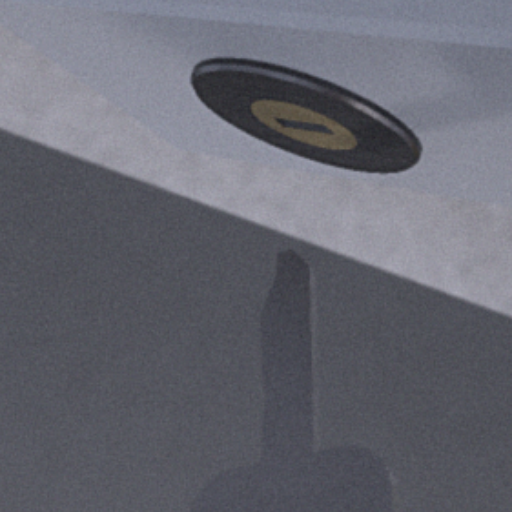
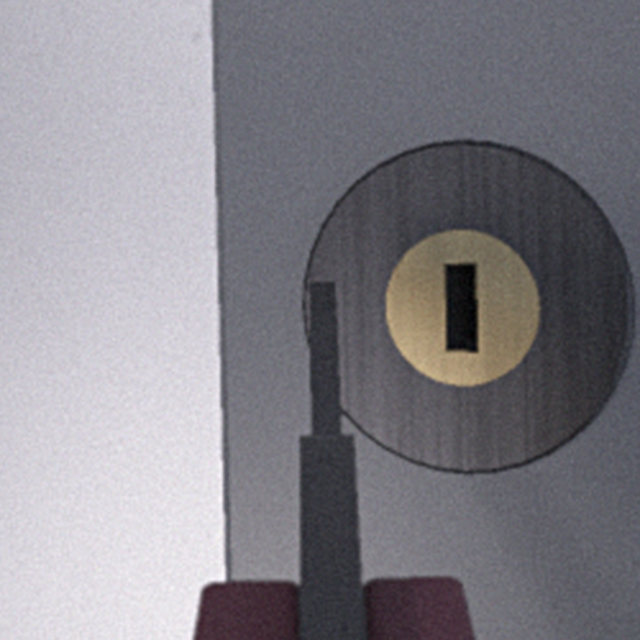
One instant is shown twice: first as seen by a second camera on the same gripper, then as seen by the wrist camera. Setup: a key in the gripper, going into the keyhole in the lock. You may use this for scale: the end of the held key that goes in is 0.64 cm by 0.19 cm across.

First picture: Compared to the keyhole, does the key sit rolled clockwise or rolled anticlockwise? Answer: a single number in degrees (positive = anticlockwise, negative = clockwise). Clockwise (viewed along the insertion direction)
-4

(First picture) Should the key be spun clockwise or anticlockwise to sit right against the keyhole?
anticlockwise

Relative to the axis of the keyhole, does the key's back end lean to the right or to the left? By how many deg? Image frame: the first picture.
Right, 15°

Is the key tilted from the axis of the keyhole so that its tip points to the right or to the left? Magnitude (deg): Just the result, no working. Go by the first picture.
Left, 15°

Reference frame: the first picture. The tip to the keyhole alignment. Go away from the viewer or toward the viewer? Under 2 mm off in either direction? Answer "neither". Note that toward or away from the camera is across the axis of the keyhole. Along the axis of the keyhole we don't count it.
Toward

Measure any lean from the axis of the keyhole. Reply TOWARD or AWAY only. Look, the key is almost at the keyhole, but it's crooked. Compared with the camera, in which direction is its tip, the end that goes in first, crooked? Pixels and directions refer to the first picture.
AWAY

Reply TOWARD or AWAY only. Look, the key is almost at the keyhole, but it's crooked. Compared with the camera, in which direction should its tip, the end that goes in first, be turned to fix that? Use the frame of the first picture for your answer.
TOWARD

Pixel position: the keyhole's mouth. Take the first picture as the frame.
(303, 125)

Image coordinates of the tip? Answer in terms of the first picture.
(287, 255)

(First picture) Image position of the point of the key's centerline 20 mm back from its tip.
(289, 401)

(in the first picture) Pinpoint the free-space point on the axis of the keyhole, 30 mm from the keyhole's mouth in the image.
(219, 387)

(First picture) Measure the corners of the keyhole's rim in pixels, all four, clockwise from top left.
(271, 116), (324, 124), (336, 134), (283, 126)

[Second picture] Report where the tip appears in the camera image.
(322, 292)

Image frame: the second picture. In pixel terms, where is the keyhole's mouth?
(461, 307)

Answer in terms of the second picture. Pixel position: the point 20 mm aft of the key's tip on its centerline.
(327, 468)

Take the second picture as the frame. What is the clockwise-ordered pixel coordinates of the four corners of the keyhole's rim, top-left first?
(444, 263), (477, 262), (479, 352), (446, 352)

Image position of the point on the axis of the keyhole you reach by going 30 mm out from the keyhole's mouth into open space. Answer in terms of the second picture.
(368, 348)

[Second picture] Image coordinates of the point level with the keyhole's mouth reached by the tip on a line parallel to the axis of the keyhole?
(364, 281)

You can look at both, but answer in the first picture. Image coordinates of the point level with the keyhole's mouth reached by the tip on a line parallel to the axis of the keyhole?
(321, 151)

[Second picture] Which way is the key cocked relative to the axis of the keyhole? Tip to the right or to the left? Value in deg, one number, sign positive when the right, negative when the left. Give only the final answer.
-15

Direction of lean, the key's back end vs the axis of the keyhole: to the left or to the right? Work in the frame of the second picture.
Right

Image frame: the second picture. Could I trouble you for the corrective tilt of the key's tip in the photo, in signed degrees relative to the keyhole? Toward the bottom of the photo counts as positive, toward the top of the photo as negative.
+29°

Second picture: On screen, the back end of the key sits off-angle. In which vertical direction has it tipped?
Down
